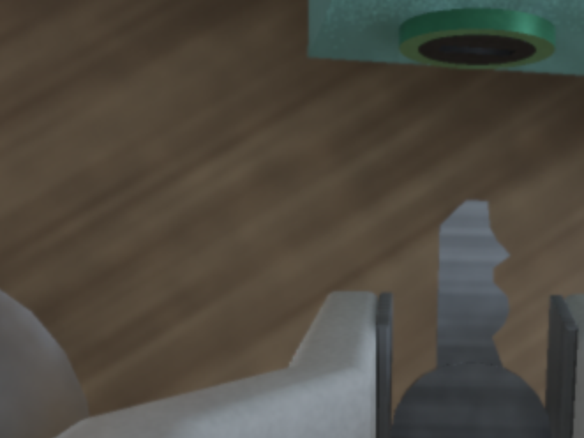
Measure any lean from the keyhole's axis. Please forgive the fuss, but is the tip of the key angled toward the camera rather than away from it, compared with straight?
Yes

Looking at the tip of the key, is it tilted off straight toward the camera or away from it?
Toward

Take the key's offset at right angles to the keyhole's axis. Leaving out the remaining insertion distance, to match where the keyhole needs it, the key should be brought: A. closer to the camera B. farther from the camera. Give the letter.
B

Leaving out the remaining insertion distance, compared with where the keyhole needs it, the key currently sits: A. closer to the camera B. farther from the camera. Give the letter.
A

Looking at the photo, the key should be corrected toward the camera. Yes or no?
No
